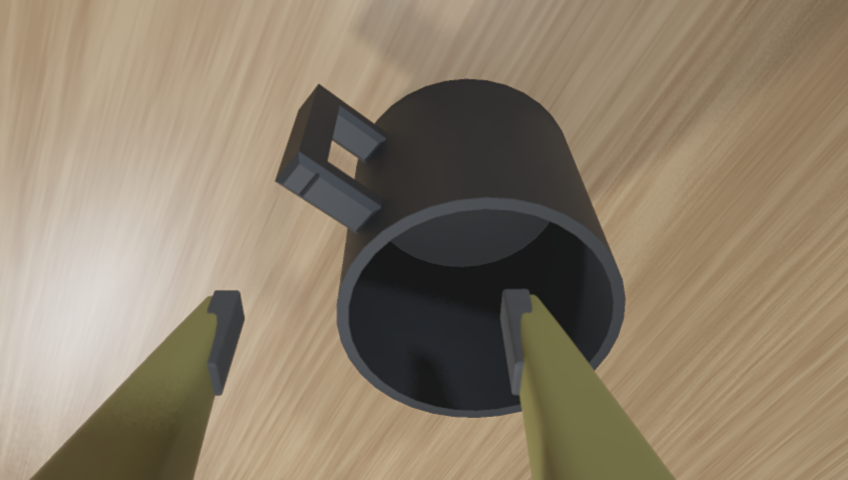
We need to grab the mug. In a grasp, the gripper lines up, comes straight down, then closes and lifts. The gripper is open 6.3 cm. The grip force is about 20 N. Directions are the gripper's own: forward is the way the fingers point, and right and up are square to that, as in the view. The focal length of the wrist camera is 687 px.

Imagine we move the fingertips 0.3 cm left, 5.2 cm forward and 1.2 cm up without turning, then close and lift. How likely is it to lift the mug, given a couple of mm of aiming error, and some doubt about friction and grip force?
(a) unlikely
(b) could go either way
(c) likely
a
